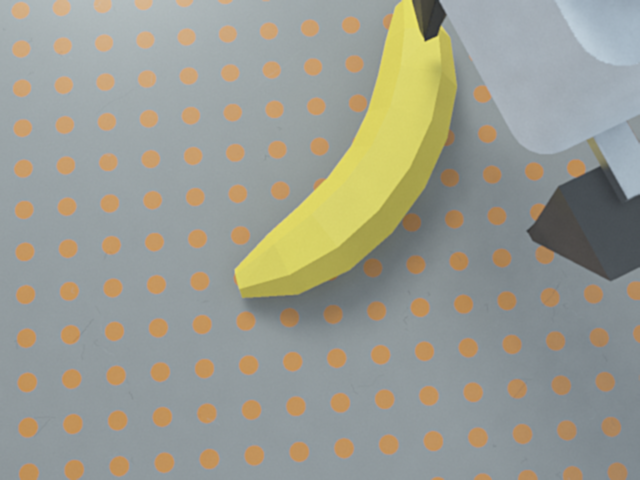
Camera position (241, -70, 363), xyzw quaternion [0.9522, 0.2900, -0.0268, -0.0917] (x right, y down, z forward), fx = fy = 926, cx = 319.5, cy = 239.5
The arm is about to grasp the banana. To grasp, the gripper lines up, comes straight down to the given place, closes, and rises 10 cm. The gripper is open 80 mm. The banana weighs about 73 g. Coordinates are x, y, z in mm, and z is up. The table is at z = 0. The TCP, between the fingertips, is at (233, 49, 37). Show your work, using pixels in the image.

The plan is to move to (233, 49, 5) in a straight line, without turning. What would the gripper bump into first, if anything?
Path of the gripper's tip: (480, 131) to (467, 155)
Height above the table: 37 mm to 5 mm
After 12 mm, a finger hits the banana at (421, 53).
Answer: The banana
